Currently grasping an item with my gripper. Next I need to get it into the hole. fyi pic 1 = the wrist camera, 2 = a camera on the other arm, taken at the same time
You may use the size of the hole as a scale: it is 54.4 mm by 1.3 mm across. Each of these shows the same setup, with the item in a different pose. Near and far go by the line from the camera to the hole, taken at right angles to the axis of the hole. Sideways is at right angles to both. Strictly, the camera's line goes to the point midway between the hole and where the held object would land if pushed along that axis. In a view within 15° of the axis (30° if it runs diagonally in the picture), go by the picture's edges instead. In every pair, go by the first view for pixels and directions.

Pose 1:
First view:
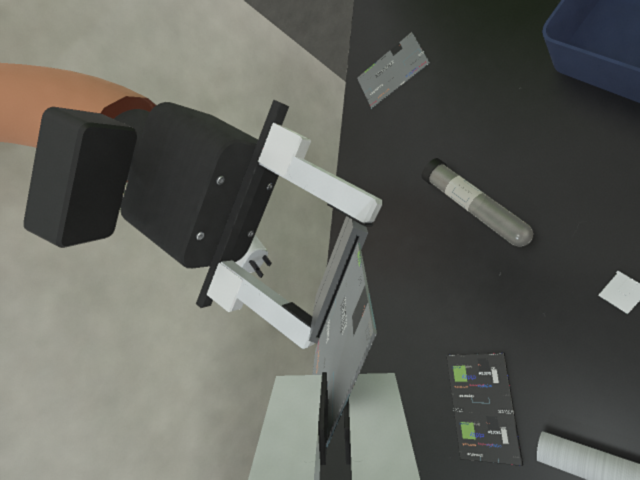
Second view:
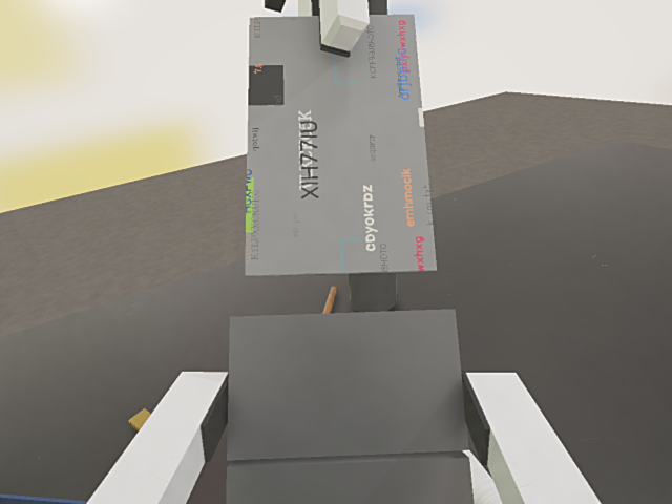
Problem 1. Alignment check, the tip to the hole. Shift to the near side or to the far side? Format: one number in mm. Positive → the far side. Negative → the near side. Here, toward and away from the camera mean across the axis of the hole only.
0.0

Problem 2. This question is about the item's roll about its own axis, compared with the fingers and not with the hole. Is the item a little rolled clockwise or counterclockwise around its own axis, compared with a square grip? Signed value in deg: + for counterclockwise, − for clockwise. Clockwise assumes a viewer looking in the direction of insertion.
-23
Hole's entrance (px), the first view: (337, 288)
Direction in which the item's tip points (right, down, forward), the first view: [0.05, -0.24, 0.97]
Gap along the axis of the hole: 11.4 mm

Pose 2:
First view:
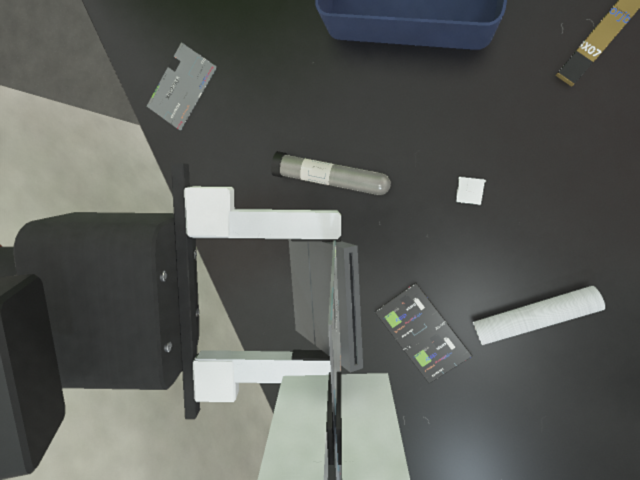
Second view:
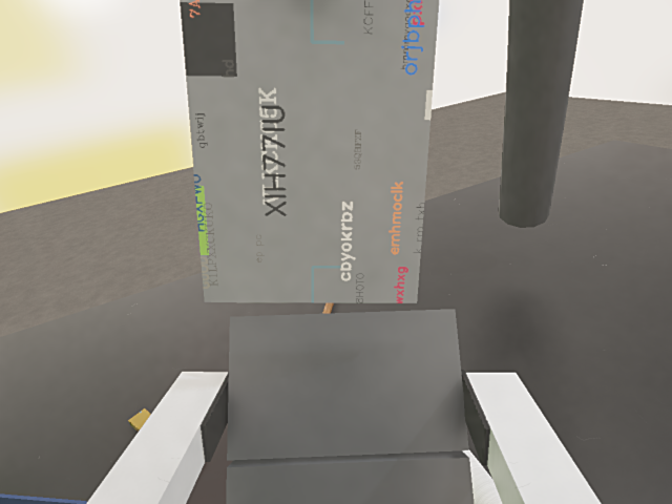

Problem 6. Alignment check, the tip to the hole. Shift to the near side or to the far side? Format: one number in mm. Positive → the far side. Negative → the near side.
12.7

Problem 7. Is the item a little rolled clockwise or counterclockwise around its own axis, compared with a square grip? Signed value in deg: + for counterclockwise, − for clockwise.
0
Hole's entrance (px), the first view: (353, 310)
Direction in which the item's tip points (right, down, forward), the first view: [0.05, -0.23, 0.97]
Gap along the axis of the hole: 2.3 mm

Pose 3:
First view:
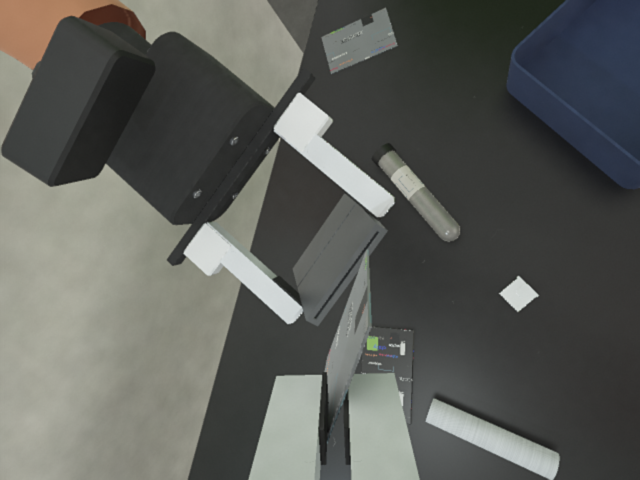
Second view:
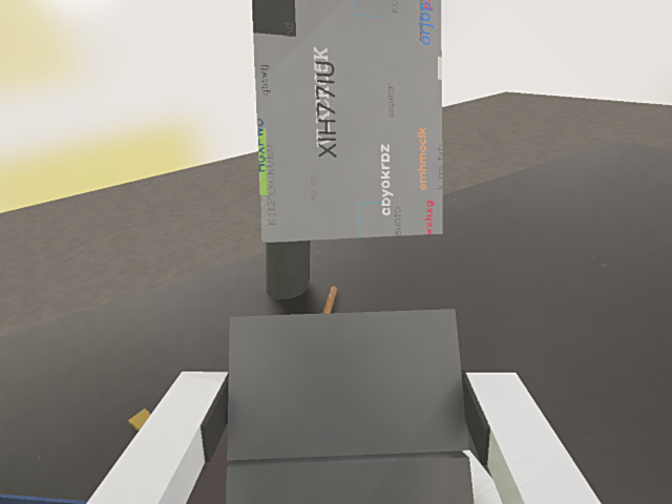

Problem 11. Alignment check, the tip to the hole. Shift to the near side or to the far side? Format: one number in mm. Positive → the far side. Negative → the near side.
-1.3

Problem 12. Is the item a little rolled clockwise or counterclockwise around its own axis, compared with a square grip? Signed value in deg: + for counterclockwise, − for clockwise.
-21
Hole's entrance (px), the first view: (345, 276)
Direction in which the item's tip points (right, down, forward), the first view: [0.10, -0.19, 0.98]
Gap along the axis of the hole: 21.2 mm

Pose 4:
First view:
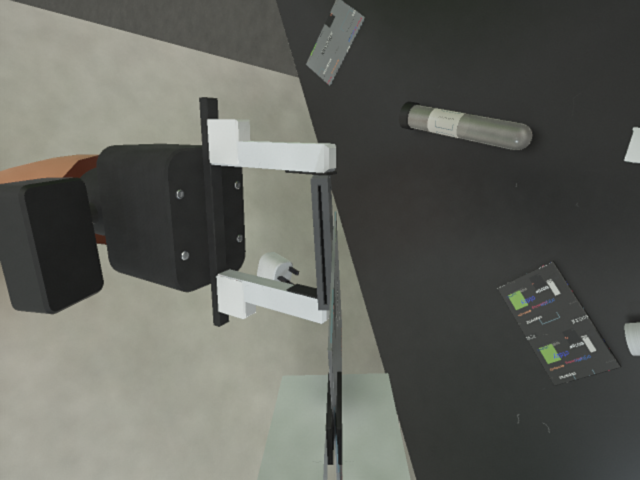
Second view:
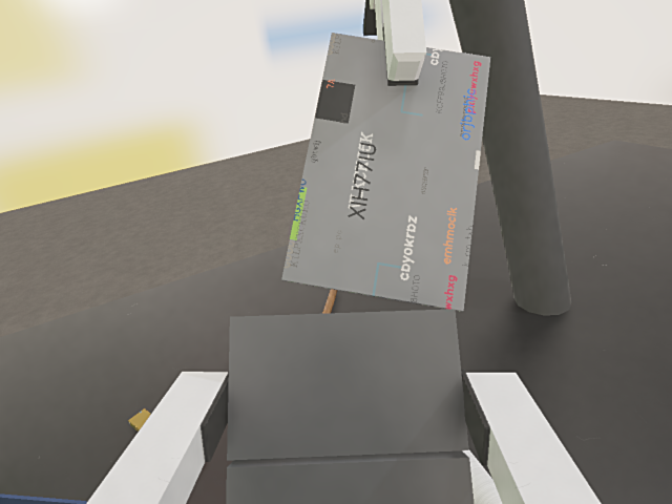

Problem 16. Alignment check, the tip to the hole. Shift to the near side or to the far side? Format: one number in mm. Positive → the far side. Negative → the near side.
-8.1

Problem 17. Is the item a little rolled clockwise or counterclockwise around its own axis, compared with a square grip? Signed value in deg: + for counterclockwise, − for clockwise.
0
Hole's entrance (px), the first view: (322, 246)
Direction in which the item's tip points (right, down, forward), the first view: [0.05, -0.42, 0.91]
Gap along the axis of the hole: 5.6 mm
